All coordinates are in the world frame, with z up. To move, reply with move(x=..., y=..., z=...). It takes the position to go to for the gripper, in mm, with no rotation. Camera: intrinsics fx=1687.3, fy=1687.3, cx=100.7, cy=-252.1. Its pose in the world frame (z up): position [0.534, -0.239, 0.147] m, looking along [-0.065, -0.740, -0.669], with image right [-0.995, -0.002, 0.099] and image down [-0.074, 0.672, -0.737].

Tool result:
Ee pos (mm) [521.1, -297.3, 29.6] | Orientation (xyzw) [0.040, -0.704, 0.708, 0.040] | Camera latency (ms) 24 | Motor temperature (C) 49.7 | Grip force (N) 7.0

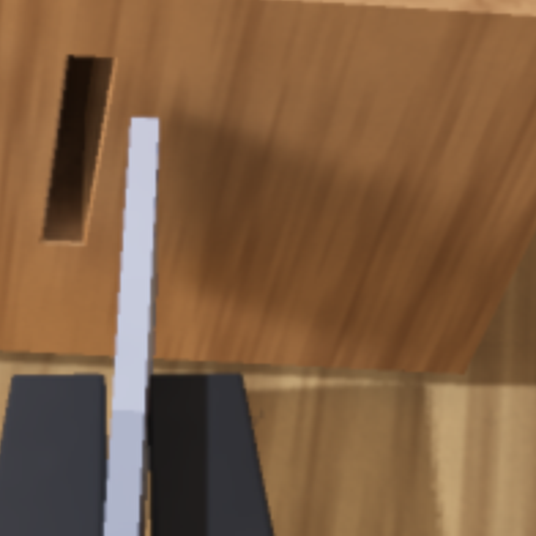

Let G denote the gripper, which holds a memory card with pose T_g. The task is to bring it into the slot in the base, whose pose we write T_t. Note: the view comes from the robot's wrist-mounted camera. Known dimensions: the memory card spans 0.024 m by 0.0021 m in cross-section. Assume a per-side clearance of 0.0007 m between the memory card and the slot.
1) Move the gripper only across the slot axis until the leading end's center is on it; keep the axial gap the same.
move(x=527.0, y=-297.3, z=33.4)
